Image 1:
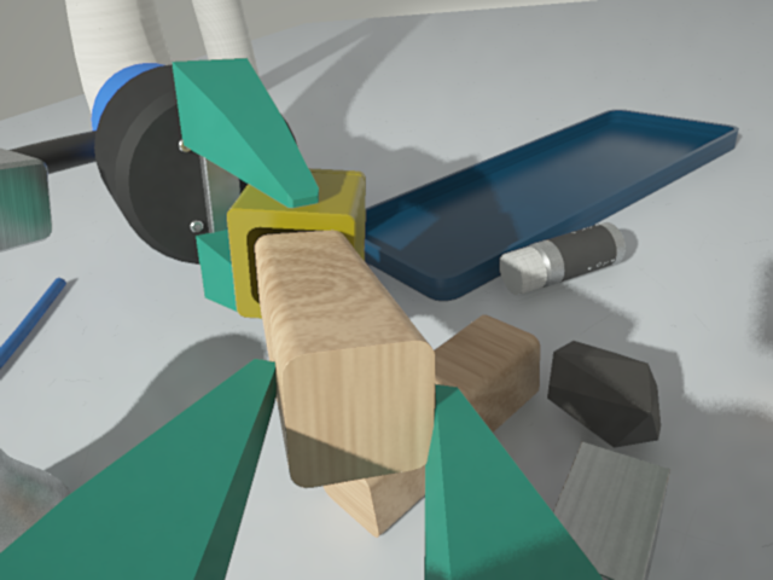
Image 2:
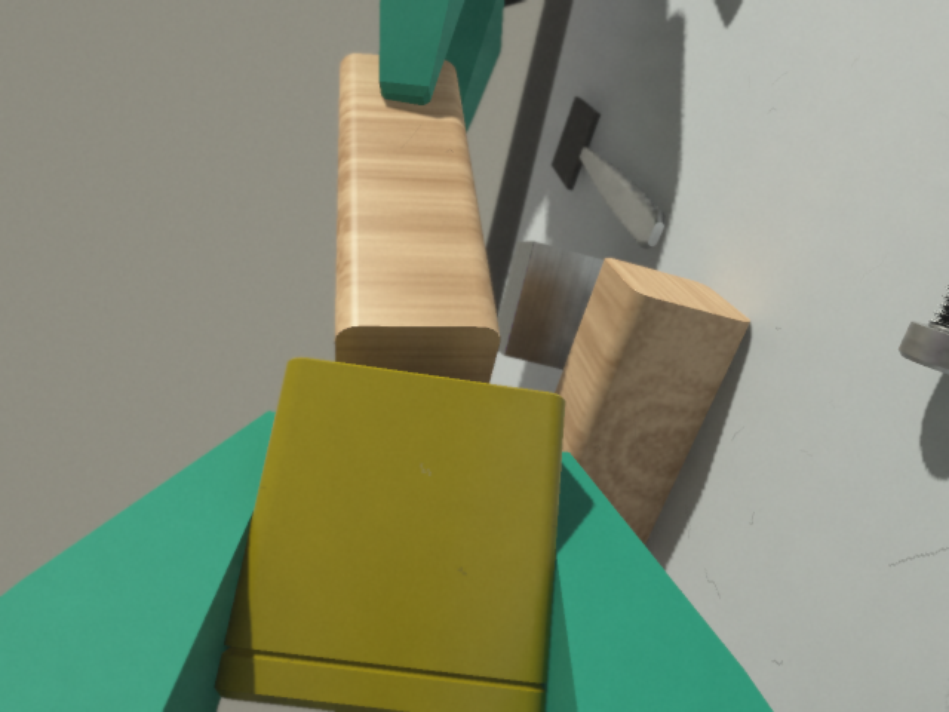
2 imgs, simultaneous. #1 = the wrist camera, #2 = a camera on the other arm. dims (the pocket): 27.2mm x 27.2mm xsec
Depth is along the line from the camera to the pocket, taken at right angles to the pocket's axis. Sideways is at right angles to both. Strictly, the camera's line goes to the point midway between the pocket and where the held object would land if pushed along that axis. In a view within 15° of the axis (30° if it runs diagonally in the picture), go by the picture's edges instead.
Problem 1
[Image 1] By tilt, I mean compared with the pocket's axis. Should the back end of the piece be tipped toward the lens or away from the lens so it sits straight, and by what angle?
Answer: Away from the lens, 16°
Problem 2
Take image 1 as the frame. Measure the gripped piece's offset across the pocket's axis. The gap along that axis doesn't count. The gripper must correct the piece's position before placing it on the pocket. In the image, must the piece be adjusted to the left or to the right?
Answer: To the left
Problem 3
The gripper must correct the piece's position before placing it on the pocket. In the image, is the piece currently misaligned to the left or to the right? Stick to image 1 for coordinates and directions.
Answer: To the right
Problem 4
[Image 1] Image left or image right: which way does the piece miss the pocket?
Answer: Image right
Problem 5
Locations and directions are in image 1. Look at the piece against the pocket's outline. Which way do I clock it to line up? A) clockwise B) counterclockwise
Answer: A
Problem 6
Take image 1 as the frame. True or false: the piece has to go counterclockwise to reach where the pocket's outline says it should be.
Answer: False.
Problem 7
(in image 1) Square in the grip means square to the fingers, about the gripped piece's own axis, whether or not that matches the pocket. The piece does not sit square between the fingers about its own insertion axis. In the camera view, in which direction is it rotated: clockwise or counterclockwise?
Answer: Counterclockwise
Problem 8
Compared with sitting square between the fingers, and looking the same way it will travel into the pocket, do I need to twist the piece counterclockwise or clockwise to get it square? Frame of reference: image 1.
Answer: clockwise
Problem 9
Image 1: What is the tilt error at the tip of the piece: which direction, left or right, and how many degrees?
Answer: Left, 13°
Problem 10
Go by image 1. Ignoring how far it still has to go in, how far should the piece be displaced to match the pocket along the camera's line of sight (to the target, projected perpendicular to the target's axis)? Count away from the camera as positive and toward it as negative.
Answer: +4 mm
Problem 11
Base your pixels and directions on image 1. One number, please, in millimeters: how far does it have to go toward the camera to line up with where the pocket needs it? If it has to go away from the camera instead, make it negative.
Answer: -4 mm
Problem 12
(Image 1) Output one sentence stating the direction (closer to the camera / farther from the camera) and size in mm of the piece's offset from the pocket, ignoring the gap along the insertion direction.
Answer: The piece is 4 mm closer to the camera.
